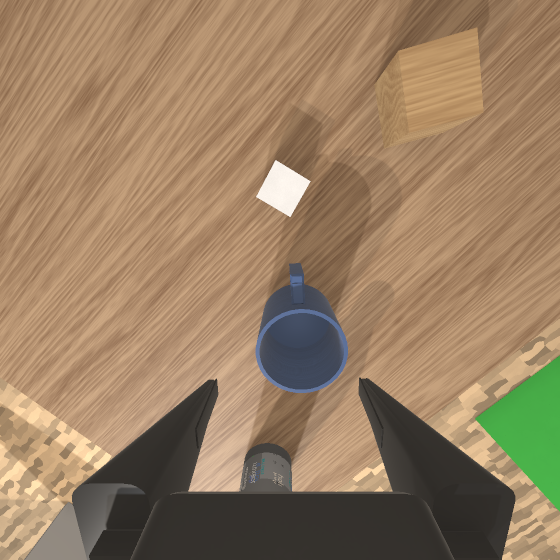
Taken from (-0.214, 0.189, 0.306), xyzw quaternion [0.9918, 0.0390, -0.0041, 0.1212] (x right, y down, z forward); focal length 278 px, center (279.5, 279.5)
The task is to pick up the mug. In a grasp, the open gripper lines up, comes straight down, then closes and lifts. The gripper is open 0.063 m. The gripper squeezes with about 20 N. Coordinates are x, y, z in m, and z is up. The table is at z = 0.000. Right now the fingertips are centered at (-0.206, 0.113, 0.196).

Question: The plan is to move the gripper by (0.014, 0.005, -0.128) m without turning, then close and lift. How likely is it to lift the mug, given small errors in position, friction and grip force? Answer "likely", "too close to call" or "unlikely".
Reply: too close to call
